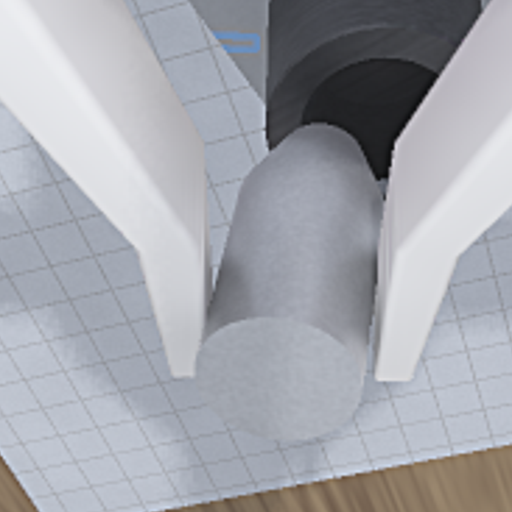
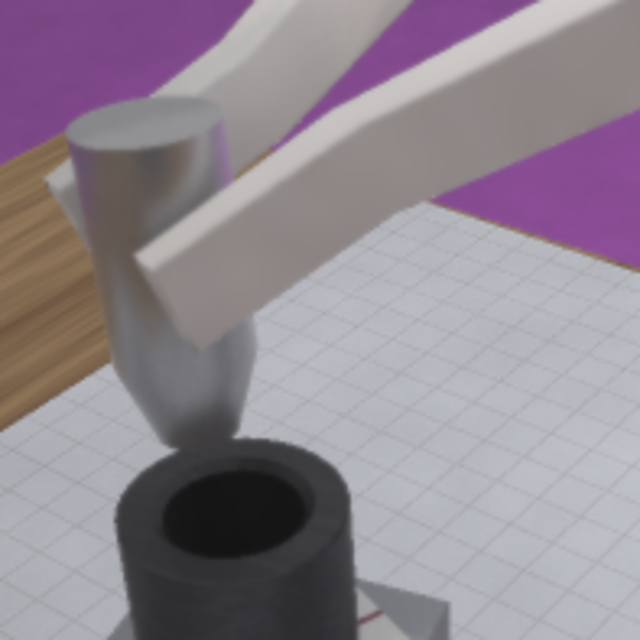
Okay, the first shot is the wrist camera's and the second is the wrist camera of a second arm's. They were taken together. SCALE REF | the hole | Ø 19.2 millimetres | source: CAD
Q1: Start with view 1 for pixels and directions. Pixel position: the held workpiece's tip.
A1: [321, 159]
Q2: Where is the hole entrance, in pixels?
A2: [381, 128]
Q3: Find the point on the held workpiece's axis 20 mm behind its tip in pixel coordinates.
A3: [302, 255]
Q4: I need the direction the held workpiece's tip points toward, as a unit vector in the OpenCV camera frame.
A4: [0.15, -0.73, 0.66]
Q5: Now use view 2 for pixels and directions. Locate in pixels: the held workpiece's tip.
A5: [198, 429]
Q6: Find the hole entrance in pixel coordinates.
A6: [232, 505]
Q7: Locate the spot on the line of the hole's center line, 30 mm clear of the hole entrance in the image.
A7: [210, 312]
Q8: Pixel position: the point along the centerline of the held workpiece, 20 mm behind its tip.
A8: [174, 292]
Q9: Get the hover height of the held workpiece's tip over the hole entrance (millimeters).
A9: 7.6
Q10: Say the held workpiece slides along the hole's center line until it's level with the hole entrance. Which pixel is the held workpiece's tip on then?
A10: [204, 474]
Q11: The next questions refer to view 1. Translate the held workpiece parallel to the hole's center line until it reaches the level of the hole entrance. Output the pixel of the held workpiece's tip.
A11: [321, 125]
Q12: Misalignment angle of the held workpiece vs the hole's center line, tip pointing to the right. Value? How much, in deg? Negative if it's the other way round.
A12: 7.1
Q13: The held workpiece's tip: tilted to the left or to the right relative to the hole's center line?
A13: right
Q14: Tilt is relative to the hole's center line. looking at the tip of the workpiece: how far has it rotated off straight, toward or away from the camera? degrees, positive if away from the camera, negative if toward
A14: +1.5°
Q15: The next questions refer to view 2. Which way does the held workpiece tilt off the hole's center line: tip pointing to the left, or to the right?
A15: right
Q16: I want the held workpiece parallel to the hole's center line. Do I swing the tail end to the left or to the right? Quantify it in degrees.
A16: 2.3° right
